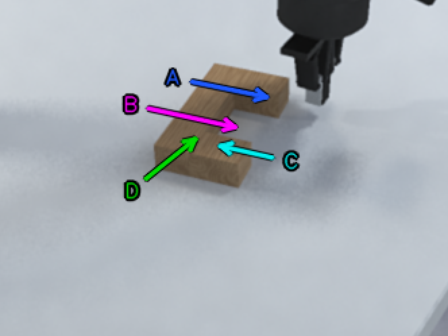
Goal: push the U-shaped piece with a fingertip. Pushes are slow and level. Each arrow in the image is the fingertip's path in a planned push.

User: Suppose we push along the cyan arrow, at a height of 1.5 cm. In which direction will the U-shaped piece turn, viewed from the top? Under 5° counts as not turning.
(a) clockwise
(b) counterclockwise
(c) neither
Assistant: a
